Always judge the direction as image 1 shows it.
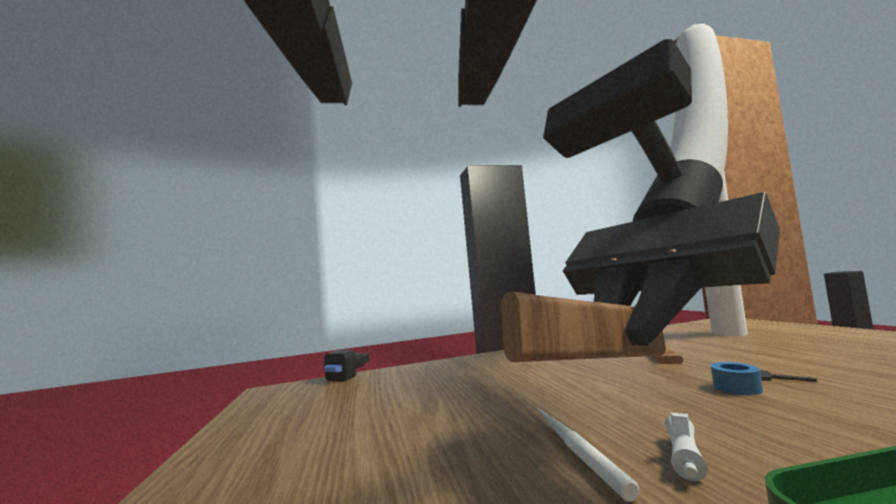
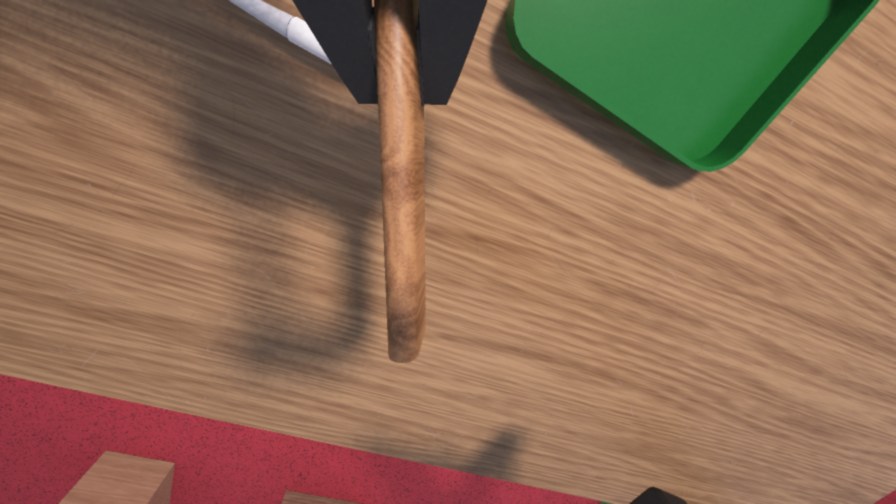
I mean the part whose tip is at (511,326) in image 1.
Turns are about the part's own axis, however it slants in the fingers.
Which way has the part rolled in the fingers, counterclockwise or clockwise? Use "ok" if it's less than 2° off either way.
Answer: counterclockwise
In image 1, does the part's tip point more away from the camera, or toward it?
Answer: toward
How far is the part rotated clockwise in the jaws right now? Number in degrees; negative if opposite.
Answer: -4
